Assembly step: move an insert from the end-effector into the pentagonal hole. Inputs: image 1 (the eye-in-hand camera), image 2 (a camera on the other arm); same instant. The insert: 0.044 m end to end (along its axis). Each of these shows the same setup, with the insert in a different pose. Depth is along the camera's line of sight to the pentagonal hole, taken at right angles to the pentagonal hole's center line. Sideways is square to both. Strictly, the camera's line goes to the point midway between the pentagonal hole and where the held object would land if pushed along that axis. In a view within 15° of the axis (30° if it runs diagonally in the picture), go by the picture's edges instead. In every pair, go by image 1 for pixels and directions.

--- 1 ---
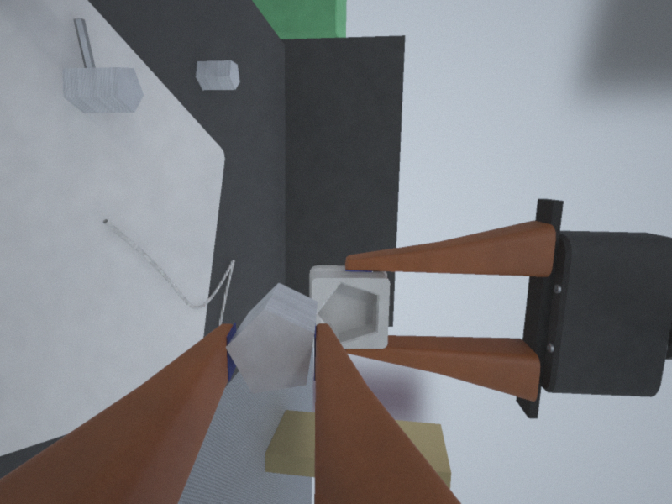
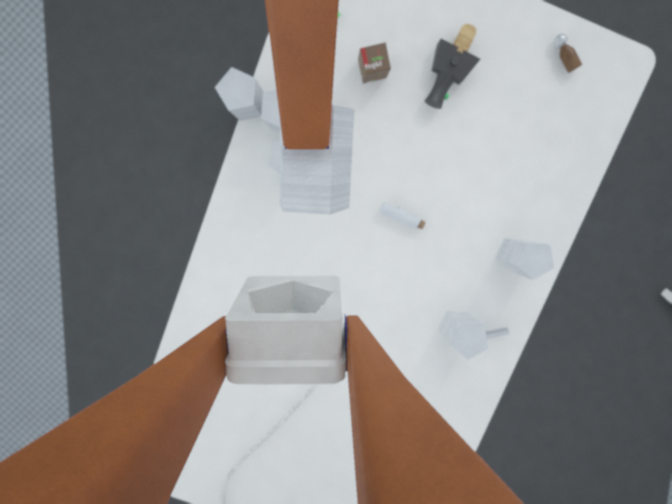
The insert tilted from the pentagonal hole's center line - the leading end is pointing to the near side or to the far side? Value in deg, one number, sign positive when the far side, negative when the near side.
+2

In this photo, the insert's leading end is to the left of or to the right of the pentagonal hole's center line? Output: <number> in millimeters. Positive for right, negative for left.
-33.5

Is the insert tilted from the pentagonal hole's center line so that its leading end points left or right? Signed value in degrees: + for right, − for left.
+2

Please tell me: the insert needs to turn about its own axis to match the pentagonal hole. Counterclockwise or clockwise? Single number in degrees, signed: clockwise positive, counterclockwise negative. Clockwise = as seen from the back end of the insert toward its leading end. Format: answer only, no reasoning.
-8

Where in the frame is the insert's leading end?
(285, 317)

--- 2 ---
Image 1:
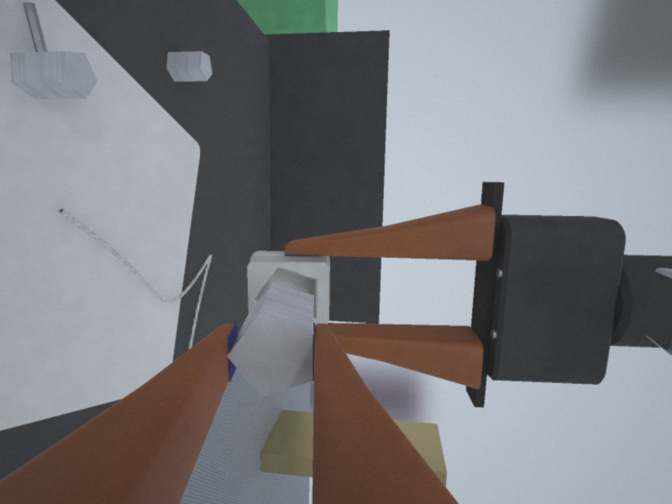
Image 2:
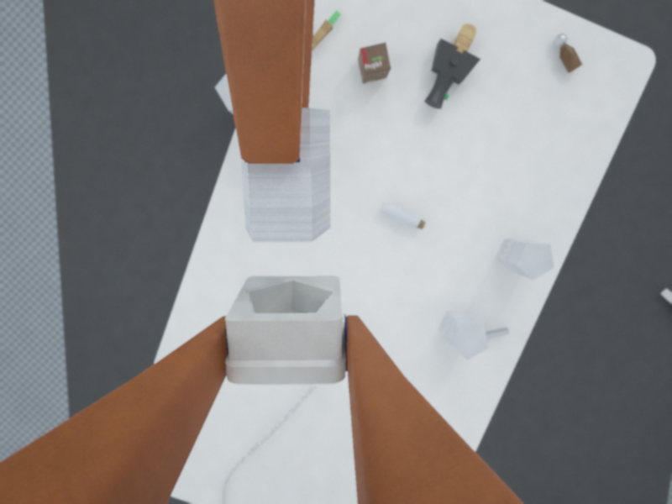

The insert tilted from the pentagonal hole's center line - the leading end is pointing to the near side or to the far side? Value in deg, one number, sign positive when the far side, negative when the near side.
0

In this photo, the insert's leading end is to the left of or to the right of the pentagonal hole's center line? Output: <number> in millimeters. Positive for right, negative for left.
0.0

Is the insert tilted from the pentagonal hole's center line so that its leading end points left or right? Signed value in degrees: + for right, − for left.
0

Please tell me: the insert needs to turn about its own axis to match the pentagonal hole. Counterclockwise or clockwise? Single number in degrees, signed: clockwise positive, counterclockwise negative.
0

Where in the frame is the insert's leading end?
(284, 315)

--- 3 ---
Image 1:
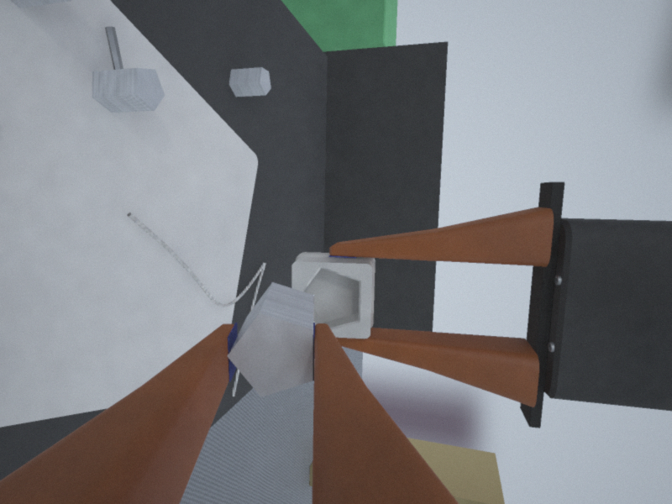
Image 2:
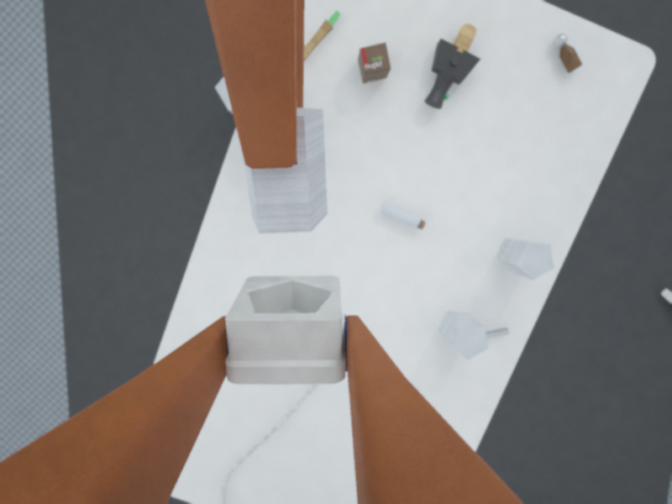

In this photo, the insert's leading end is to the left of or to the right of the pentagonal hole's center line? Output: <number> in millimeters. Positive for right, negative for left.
-16.9

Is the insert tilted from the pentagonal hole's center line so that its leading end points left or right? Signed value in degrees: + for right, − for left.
-8

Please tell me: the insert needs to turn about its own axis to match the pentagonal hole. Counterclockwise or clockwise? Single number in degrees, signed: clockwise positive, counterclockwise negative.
0

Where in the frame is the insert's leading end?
(284, 315)
